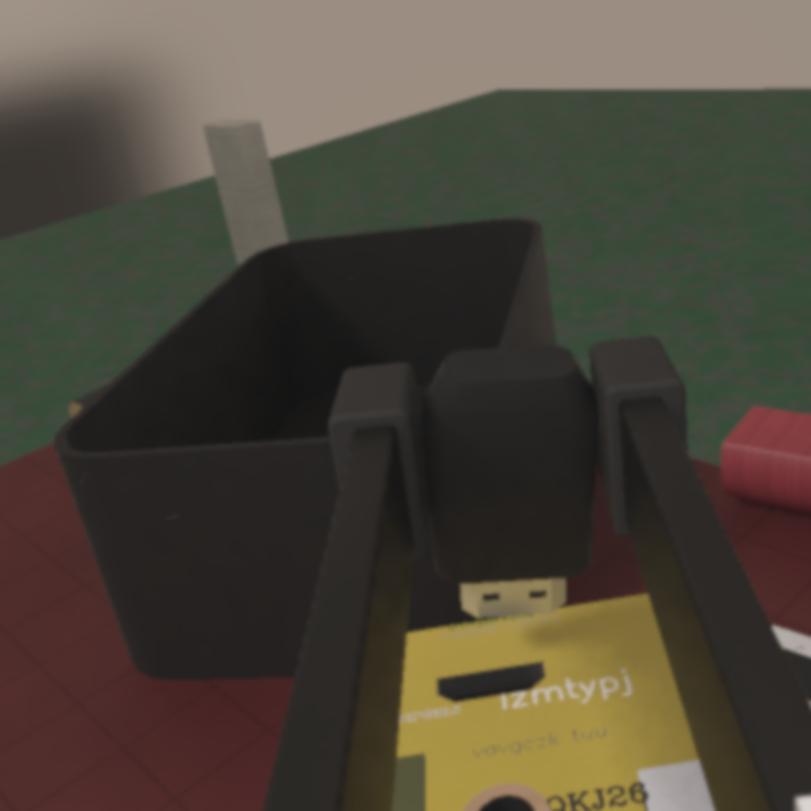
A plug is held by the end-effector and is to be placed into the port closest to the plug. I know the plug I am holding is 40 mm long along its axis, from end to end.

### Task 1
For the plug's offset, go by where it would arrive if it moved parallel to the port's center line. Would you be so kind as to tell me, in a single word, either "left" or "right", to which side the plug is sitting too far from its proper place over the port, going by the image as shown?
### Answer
right

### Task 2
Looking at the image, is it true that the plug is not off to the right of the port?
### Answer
No

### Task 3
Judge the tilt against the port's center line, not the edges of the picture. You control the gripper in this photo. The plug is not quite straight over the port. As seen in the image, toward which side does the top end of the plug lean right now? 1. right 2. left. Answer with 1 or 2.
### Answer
1

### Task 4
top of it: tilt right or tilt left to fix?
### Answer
left

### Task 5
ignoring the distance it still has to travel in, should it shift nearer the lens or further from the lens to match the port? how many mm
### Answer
nearer the lens, 5 mm

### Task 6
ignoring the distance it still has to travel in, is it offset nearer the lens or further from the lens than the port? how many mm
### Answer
further from the lens, 5 mm

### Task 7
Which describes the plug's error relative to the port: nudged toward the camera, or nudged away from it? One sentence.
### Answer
It's nudged away from the camera.

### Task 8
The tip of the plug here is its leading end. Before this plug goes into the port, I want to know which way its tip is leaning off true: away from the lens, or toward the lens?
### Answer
Away from the lens
